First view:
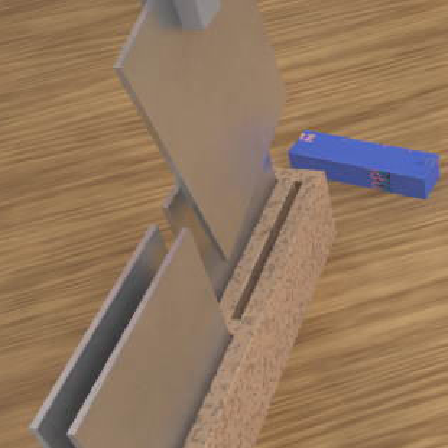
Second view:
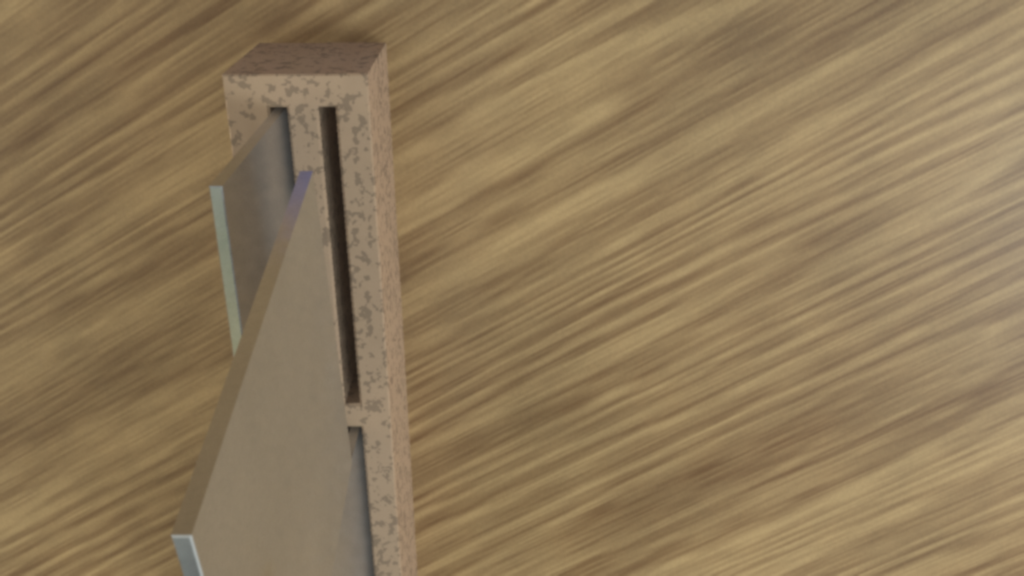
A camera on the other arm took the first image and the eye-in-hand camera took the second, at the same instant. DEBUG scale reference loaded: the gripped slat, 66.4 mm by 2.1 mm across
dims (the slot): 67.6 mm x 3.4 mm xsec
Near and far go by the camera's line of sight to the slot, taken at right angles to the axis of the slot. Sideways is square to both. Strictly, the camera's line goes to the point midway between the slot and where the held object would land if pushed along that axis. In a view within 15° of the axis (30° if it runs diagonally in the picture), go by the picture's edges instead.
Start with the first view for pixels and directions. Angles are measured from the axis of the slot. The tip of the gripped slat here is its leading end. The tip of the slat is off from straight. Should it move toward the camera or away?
toward
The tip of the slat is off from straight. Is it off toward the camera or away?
away
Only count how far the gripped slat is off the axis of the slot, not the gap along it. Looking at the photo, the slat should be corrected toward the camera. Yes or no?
No
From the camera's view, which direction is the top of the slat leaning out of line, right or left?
Left
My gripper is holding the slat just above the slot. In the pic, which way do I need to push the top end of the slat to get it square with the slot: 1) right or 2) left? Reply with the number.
1
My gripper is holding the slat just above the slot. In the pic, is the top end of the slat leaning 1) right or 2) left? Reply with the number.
2
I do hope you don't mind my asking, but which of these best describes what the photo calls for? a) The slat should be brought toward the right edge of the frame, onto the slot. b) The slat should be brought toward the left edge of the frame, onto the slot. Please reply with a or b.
b
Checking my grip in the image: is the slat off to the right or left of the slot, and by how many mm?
Right, 2.6 mm
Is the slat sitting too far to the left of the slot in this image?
No
